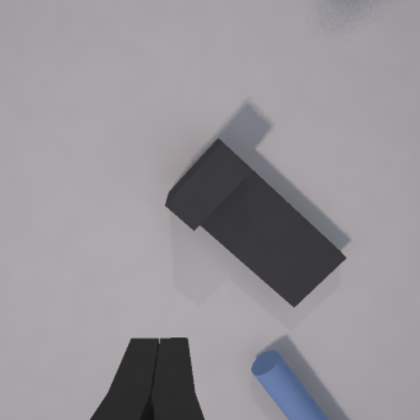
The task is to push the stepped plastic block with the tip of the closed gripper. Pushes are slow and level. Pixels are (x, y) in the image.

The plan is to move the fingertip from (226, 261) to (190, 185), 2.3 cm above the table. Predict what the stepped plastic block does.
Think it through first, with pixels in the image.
In the image, it goes mostly up.
The center of mass is at (245, 215). Projected to the push's height, it's at (246, 219).
The push's line passes left of the center of mass.
Pushing up, left of the center of mass, turns it clockwise.
Answer: It slides, and turns clockwise by about 25° (seen from above).
